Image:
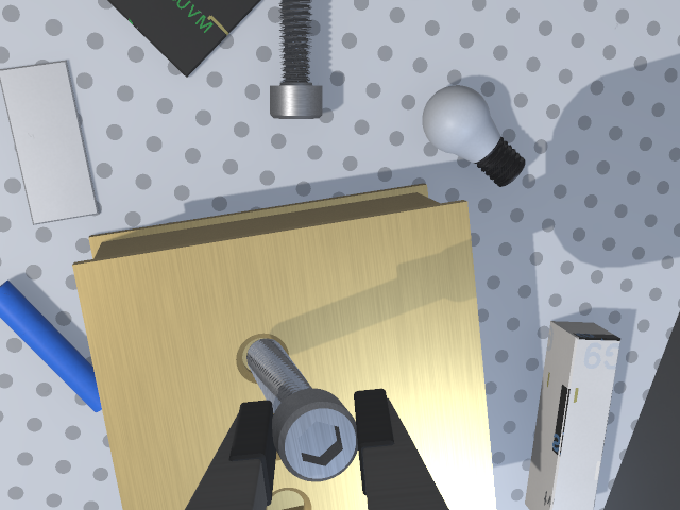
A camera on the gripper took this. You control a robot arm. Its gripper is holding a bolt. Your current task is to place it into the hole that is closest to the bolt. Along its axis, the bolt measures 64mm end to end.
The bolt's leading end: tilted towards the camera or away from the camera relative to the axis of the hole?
away
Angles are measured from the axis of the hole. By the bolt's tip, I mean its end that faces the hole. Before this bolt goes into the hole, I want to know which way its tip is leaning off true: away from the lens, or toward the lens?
Away from the lens
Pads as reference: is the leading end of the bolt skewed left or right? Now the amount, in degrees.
left, 14°
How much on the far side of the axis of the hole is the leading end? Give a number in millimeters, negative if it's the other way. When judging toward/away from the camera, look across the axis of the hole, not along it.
-3
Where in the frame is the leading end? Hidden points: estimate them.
(264, 356)
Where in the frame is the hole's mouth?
(262, 358)
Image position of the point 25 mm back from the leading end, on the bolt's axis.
(282, 383)
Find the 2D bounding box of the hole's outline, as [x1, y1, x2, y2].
[242, 339, 282, 377]
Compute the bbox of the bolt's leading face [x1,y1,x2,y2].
[246, 338, 283, 374]
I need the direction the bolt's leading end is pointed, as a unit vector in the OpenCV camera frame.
[-0.25, -0.13, 0.96]
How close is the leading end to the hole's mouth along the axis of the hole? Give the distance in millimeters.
8 mm
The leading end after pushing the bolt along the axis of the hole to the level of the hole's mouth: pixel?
(262, 346)
